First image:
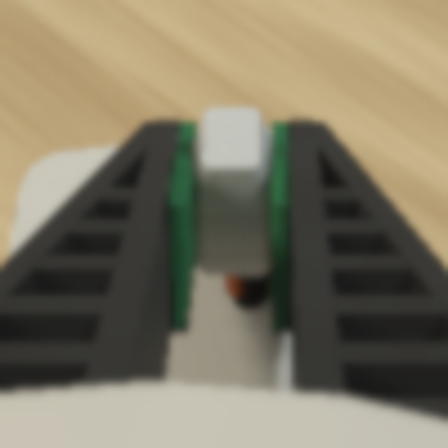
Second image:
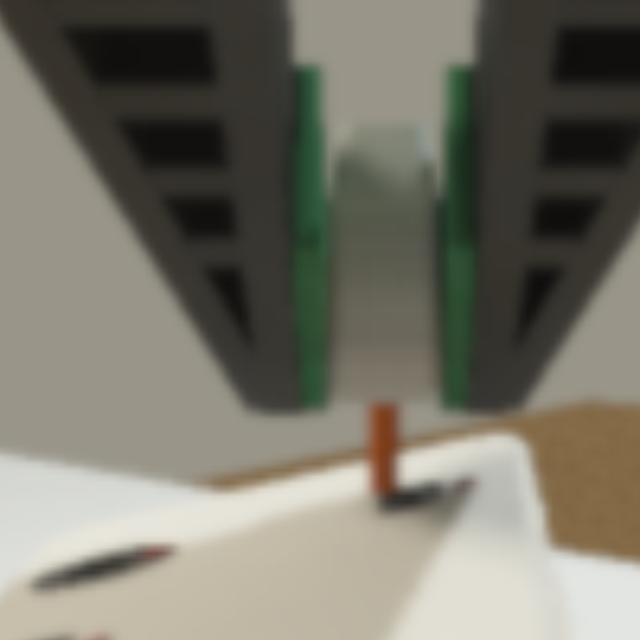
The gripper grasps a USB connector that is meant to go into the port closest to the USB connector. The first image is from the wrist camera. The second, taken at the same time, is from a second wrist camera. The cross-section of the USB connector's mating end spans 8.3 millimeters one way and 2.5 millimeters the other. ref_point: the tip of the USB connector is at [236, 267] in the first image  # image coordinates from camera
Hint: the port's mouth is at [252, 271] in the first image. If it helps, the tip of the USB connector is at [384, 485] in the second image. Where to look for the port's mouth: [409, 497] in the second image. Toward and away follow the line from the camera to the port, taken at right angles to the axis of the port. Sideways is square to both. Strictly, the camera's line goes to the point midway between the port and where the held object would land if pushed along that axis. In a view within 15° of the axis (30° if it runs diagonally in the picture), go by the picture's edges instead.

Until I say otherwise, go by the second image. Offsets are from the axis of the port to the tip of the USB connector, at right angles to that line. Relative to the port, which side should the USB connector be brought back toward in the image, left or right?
Right
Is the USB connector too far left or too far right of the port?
left
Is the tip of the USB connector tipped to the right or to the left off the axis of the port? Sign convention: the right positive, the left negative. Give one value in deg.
-13
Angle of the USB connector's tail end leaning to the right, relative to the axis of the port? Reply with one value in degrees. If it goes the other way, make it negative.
13
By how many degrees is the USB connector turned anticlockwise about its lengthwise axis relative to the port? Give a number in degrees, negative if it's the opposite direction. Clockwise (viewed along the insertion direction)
2
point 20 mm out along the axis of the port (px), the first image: [208, 179]
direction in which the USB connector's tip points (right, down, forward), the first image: [0.00, 0.65, 0.76]
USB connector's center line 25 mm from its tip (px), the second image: [384, 148]
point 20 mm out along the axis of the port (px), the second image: [347, 236]
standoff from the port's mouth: 0.0013 m
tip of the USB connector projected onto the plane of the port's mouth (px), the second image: [388, 502]
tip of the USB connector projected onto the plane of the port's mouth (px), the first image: [238, 273]
